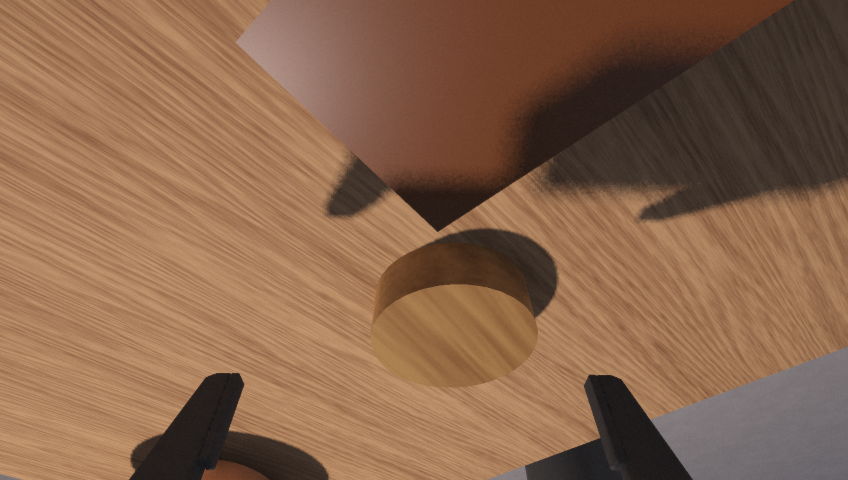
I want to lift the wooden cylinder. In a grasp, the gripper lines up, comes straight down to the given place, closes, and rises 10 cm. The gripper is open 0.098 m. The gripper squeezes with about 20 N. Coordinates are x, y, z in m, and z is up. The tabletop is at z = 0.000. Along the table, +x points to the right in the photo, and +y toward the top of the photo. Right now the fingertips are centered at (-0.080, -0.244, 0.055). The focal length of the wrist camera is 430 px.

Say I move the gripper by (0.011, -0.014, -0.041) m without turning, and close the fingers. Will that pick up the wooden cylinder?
Yes

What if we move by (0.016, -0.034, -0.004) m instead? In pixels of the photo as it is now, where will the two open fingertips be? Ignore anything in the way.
(320, 423) and (605, 423)

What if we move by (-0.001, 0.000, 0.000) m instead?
(238, 377) and (581, 379)

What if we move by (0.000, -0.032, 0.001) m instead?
(268, 434) and (563, 435)

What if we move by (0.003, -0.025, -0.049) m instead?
(305, 305) and (543, 307)
